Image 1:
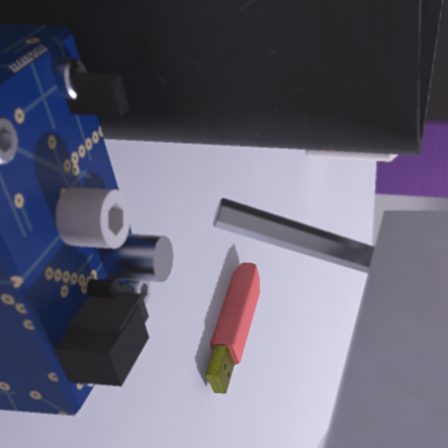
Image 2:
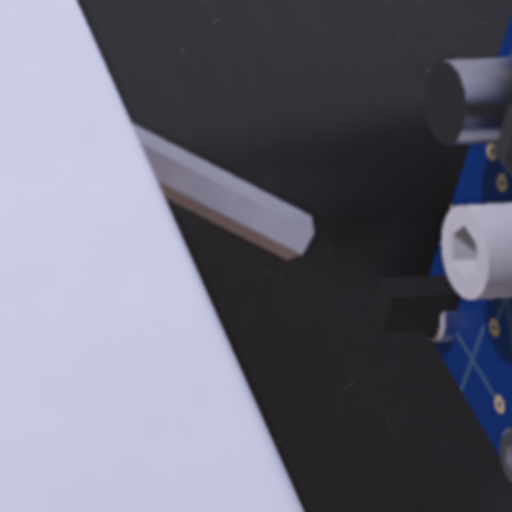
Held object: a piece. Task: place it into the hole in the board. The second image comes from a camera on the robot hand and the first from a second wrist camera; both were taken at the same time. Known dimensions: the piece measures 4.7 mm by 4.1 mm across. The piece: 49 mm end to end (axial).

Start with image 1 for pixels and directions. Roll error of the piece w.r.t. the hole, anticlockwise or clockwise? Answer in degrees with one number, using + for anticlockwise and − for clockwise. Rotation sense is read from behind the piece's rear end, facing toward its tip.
-3
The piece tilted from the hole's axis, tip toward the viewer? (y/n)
Yes
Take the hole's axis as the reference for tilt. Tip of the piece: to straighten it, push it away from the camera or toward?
Away
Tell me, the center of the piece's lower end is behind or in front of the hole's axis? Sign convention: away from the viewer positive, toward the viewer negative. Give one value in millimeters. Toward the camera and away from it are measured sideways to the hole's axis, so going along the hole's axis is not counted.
2.5
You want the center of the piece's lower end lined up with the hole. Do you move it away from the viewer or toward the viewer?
Toward
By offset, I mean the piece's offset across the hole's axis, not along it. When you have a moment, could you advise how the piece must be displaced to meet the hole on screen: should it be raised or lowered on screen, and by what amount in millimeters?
Lowered, 2.0 mm
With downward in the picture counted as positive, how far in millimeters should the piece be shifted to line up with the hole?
+2.0 mm
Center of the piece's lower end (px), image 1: [216, 211]
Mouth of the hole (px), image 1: [115, 219]
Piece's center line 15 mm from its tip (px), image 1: [309, 240]
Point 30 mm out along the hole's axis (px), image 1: [314, 231]
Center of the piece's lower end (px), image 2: [301, 239]
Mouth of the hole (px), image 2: [464, 252]
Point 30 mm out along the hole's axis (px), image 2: [148, 269]
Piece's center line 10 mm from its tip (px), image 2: [212, 193]
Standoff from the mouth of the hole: 14.4 mm
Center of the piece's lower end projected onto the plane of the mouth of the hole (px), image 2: [448, 231]
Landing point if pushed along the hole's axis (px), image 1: [124, 206]
